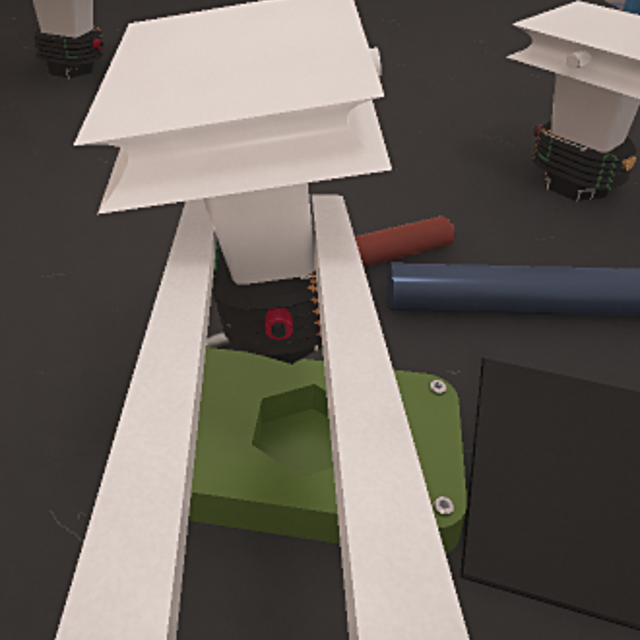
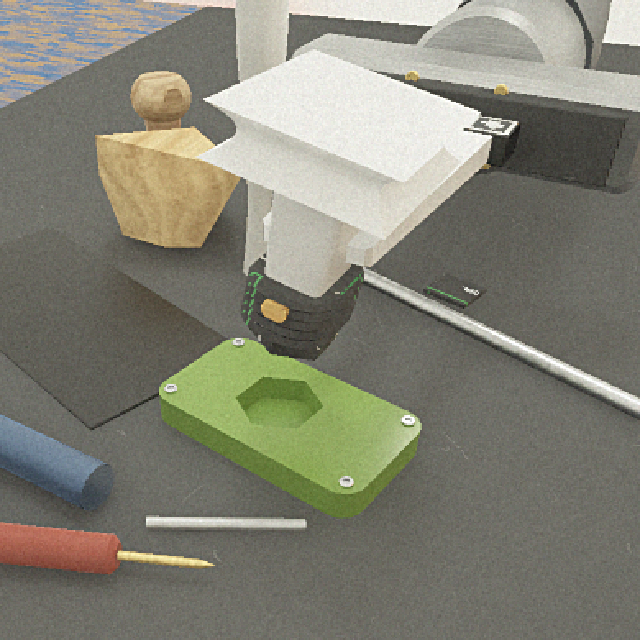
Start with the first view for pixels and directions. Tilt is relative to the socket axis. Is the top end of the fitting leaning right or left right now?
Left
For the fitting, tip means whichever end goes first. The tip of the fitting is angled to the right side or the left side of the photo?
It is angled to the right side.
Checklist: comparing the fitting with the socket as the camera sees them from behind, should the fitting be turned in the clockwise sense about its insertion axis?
Yes
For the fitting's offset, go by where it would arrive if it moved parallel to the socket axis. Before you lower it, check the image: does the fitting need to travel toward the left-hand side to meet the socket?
No
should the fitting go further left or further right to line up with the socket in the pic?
further right
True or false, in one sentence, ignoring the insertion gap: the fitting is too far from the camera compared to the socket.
True, it is too far from the camera.
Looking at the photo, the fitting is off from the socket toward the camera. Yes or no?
No
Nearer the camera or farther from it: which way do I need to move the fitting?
Nearer the camera.
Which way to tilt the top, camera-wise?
Away from the camera.
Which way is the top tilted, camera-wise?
Toward the camera.
